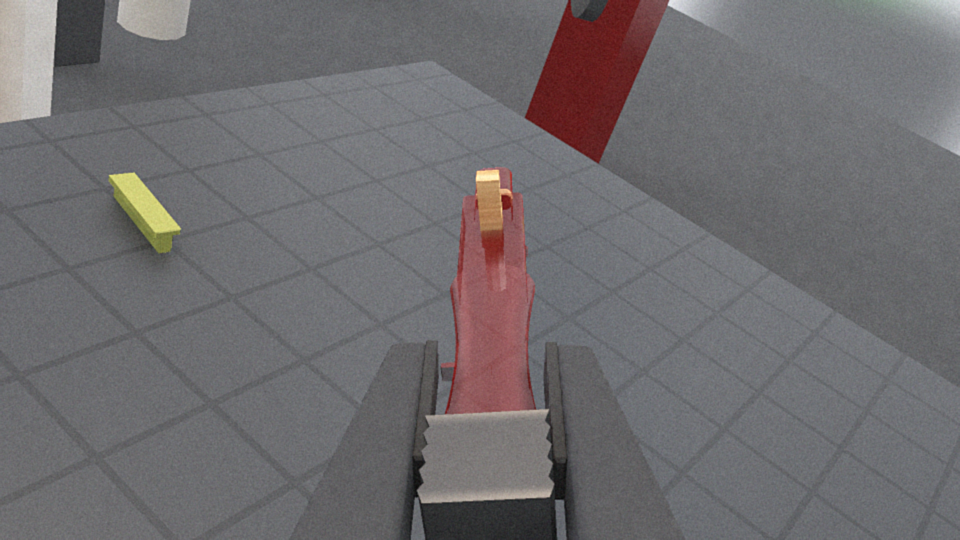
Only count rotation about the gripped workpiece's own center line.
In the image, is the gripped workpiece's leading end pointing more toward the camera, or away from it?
away
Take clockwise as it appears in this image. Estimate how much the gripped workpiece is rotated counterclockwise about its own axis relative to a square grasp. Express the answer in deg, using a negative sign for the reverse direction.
5
